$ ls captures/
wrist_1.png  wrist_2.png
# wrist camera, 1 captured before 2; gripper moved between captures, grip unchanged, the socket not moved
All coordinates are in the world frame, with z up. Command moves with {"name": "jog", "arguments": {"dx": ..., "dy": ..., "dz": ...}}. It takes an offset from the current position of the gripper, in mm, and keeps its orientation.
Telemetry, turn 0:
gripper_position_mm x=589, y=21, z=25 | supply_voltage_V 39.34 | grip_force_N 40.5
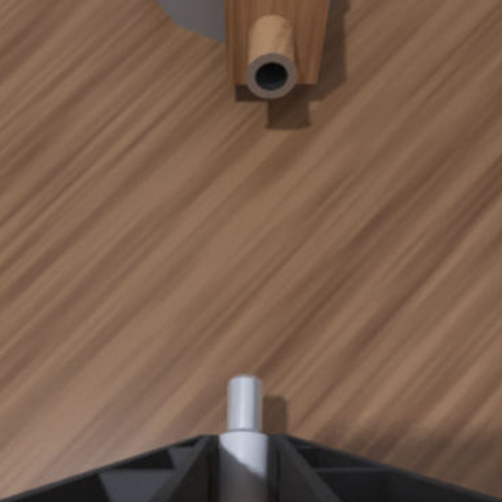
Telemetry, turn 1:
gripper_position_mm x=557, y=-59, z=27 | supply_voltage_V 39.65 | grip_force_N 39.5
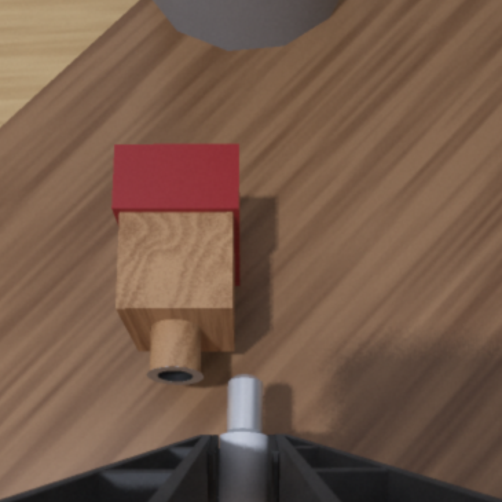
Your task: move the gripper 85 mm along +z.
{"name": "jog", "arguments": {"dx": 0, "dy": 0, "dz": 85}}
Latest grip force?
39.5 N
